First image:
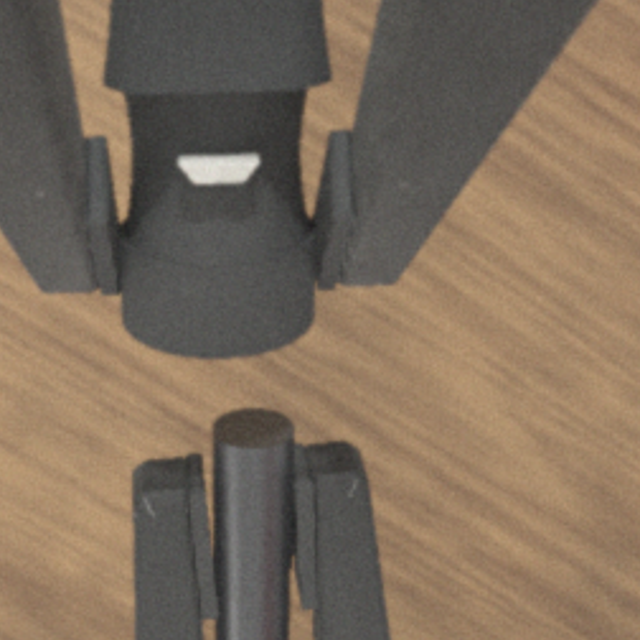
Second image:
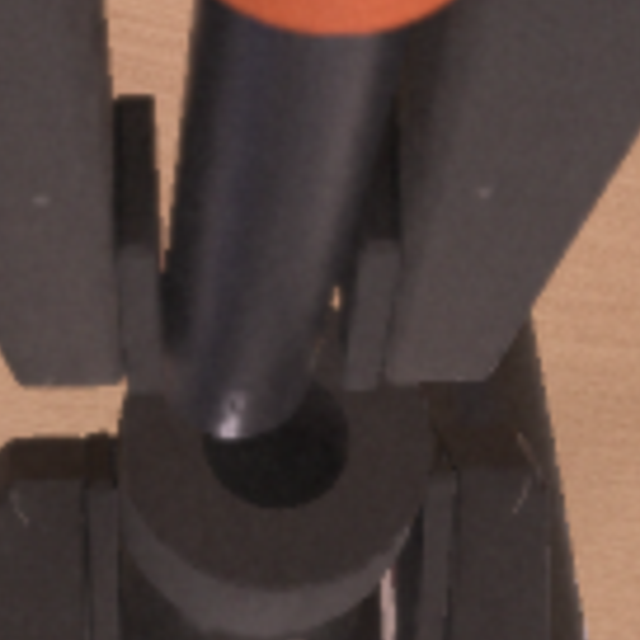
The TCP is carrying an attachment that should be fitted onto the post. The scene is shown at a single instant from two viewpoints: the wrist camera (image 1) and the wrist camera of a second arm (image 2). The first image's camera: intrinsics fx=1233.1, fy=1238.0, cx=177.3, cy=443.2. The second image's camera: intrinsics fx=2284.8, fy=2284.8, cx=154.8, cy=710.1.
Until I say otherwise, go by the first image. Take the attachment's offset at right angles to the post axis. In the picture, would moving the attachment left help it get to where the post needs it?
No
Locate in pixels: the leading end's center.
(217, 317)
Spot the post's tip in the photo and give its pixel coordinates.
(253, 427)
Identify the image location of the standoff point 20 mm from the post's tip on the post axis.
(253, 265)
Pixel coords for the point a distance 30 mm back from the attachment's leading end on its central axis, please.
(214, 36)
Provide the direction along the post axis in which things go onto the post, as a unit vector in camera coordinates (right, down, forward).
[0.03, 0.86, 0.50]
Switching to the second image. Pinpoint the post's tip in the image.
(233, 362)
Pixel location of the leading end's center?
(276, 438)
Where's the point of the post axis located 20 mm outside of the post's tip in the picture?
(211, 473)
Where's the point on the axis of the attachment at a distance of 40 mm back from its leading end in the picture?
(231, 607)
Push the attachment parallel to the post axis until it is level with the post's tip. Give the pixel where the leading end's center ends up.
(297, 358)
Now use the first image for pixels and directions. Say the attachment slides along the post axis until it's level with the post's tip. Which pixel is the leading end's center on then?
(218, 427)
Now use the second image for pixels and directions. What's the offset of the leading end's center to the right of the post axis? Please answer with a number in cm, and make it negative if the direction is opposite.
0.4
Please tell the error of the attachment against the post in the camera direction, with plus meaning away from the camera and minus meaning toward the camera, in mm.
+1 mm
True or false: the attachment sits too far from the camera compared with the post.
True
